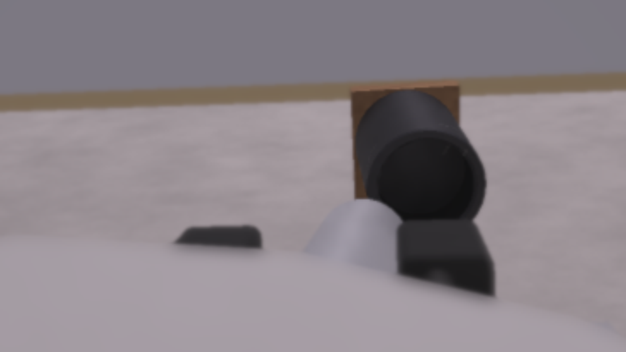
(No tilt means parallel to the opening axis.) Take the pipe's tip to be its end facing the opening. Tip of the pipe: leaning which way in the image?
Right

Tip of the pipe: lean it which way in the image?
Left

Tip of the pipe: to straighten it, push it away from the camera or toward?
Toward

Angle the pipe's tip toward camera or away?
toward

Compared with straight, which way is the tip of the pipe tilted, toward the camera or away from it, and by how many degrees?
Away from the camera, 11°

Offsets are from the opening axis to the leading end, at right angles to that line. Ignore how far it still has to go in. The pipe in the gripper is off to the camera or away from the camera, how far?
Away from the camera, 1.3 mm.

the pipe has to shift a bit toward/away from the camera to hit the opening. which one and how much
toward, 1.3 mm

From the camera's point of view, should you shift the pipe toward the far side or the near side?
The near side

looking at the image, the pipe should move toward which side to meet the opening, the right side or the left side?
the right side

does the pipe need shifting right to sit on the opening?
yes

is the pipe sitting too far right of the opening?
no
